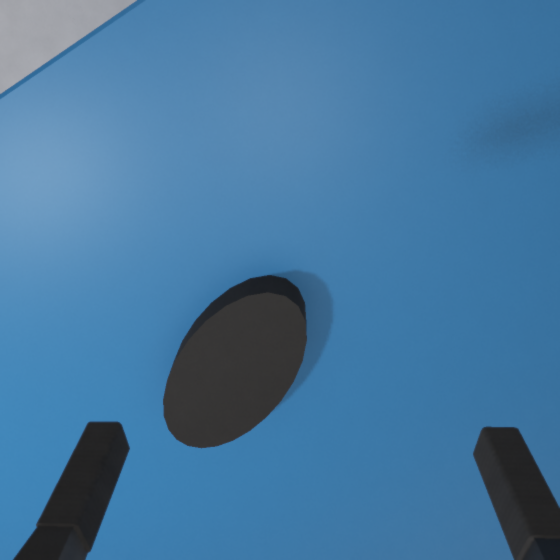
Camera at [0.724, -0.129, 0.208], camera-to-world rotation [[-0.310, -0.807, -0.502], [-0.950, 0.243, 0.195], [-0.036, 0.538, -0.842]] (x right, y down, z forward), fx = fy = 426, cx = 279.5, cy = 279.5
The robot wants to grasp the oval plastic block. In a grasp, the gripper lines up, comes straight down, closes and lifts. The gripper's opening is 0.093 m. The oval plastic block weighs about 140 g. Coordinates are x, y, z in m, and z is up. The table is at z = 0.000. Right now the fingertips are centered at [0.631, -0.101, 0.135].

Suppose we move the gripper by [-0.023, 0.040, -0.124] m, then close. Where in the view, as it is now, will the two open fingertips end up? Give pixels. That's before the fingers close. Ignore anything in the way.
[160, 286] and [326, 286]

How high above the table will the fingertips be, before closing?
0.010 m

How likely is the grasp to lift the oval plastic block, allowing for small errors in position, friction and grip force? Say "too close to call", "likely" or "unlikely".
unlikely
